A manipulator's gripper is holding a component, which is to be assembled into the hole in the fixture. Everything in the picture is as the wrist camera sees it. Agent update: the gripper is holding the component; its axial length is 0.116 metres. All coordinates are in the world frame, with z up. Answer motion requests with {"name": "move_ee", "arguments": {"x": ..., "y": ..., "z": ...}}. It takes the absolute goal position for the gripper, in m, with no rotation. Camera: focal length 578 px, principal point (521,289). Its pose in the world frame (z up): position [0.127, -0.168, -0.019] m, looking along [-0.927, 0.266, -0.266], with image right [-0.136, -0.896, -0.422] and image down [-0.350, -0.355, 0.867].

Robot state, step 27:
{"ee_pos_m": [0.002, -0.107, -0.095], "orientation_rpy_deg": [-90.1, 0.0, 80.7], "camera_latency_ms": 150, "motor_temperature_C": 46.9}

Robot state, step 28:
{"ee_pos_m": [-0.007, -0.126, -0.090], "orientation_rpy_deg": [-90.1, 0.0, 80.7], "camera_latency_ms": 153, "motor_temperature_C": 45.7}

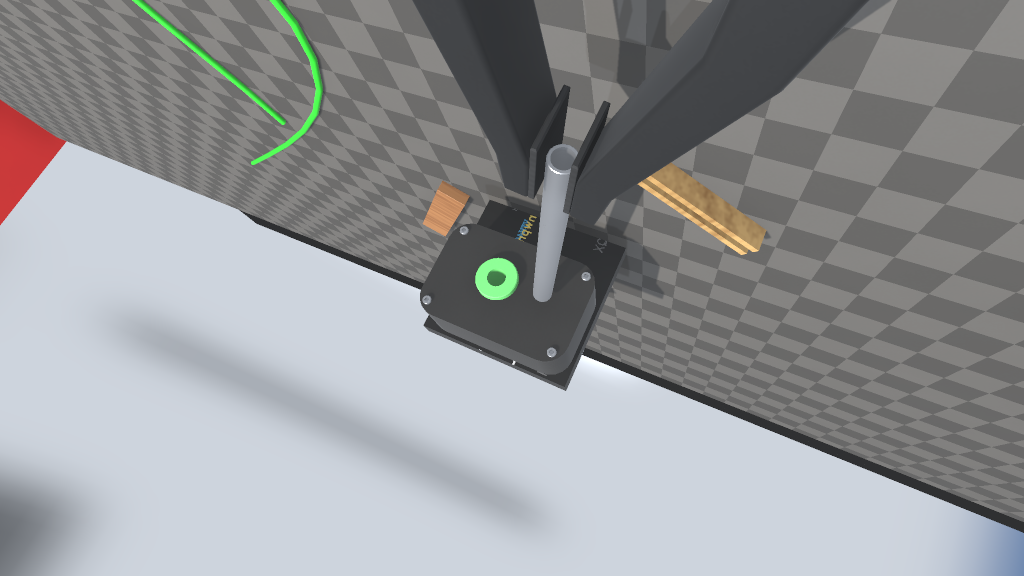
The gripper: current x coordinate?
-0.007
